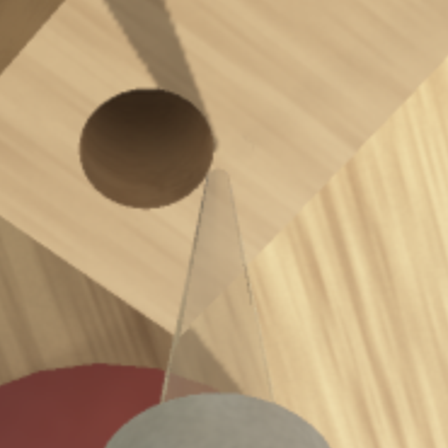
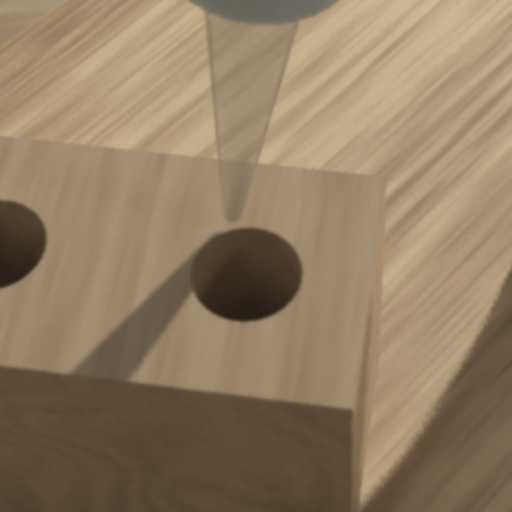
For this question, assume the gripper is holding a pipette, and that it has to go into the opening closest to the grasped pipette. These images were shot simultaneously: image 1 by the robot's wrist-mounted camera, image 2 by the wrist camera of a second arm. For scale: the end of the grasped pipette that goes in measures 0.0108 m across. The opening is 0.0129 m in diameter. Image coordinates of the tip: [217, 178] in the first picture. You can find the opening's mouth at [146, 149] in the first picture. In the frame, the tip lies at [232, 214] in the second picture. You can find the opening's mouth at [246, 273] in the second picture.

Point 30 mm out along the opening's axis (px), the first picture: [155, 318]
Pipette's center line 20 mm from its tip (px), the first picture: [217, 309]
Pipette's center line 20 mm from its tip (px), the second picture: [243, 102]
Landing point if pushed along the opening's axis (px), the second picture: [233, 224]
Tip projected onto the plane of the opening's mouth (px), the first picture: [216, 168]
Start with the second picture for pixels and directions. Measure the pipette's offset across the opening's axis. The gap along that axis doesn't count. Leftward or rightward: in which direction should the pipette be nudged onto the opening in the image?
Rightward
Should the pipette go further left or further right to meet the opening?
right
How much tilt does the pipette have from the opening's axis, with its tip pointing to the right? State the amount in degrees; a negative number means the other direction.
-7
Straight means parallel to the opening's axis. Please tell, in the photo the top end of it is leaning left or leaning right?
right
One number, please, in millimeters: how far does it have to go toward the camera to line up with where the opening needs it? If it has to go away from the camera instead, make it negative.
+7.0 mm
